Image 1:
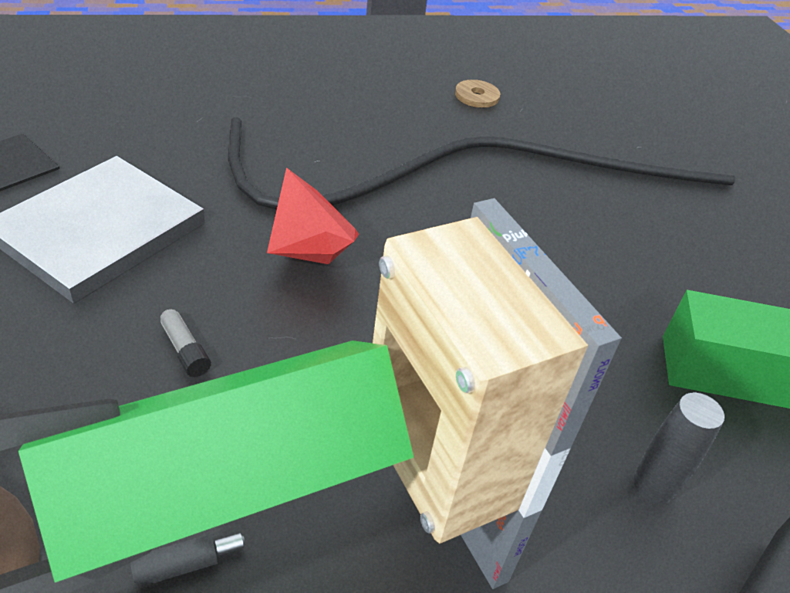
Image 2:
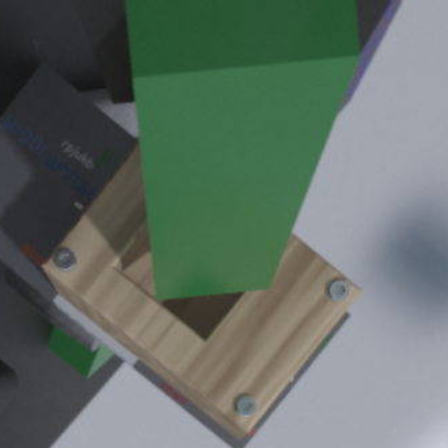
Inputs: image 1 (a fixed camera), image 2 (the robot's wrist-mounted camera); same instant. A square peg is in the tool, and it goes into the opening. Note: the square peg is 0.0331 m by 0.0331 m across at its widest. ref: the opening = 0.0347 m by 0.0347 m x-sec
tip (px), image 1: (381, 395)
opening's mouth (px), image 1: (403, 402)
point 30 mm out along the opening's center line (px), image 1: (311, 433)
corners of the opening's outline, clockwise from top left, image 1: (384, 323), (439, 410), (423, 479), (374, 395)
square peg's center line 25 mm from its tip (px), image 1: (303, 419)
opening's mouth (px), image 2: (195, 256)
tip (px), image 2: (207, 237)
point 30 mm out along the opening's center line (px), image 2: (198, 215)
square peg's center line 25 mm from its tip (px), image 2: (211, 195)
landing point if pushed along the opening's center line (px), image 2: (206, 244)
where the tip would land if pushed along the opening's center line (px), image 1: (396, 390)
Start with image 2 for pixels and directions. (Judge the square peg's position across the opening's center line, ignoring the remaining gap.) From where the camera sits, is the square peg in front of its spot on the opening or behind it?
behind
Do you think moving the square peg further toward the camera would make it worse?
No
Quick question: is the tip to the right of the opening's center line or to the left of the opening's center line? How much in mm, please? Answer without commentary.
3 mm right
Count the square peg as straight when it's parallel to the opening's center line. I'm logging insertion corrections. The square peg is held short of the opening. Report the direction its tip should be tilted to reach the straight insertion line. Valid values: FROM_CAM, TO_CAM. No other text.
FROM_CAM
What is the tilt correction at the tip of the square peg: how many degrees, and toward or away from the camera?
3° away from the camera
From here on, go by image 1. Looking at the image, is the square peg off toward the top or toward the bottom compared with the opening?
It's off toward the top of the image.
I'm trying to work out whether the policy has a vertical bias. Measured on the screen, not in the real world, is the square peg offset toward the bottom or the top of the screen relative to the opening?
Top
